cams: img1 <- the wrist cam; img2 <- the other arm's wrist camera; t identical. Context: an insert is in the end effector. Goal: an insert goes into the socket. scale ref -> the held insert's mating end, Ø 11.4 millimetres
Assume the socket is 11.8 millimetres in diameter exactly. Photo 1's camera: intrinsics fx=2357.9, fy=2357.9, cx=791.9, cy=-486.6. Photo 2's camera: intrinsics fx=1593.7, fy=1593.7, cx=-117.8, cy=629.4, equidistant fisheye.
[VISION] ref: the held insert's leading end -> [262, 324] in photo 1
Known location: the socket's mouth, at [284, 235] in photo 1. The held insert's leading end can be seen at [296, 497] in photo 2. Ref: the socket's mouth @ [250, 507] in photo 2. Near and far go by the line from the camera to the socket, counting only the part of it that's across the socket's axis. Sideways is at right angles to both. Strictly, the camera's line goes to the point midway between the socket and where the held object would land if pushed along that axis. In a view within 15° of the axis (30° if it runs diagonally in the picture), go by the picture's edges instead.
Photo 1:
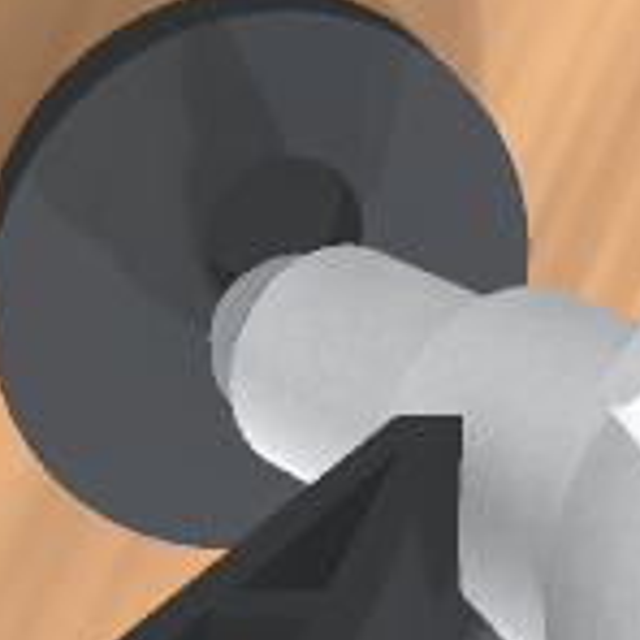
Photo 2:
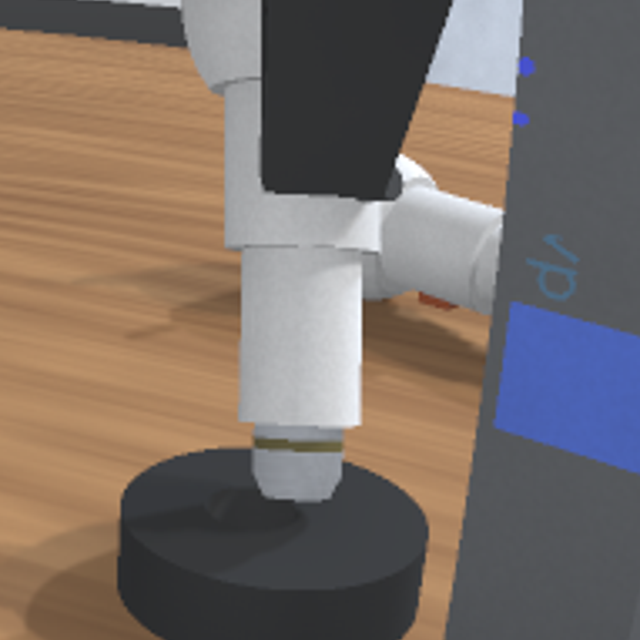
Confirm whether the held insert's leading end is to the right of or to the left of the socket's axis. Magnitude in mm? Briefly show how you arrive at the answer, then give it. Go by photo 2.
Tip at [296, 497], socket at [250, 507]
Gap along the axis ≈ 2.7 mm
Pushed straight in, it lands at [294, 516]
Its miss has a component of 44.7 px to the right
Scale that way ≈ 7.8 px/mm
Offset = 44.7 / 7.8 = 5.7 mm
Answer: Right, 5.7 mm
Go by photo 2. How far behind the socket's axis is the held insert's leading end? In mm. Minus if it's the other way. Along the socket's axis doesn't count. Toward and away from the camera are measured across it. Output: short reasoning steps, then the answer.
Photo 2: tip at [296, 497], socket at [250, 507]
Photo 1: tip at [262, 324], socket at [284, 235]
Let g be the gap along the axis, d the offset away from photo 2's camera, and s the offset to the right in photo 2
s ≈ 5.7 mm
In photo 2 it looks 1.9 mm out along the axis: 0.89 g + 0.45 d - 0.01 s = 1.9
In photo 1 it looks -4.3 mm across the axis (right is positive): 0.81 d - 0.58 s = -4.3
Solving: g = 2.8 mm, d = -1.2 mm
Answer: -1.2
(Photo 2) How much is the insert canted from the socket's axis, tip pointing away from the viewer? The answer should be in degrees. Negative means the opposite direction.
-21
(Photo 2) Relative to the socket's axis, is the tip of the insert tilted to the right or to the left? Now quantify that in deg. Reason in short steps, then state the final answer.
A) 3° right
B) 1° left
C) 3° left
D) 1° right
Tip at [296, 497]
30 mm back along its center line: [302, 258]
If it were straight, that would be at [316, 270]
The difference has a component of 13.8 px to the left
At about 8.18 px/mm, that's 13.8 / 8.18 = 1.7 mm
Its tail end leans asin(1.7 / 30) = 3° that way, so its tip points to the right
Answer: A
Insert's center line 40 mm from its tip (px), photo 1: [592, 486]
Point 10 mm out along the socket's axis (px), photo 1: [306, 275]
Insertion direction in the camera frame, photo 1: [-0.36, 0.01, 0.93]
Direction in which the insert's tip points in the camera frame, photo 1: [-0.67, 0.01, 0.75]
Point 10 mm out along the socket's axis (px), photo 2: [256, 436]
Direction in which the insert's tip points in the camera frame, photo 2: [0.00, 0.98, 0.18]
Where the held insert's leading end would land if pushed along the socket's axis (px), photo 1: [256, 312]
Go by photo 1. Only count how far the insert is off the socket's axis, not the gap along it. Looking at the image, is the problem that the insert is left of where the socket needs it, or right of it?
It's left of it.
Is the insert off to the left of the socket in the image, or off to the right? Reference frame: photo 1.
It's off to the left.
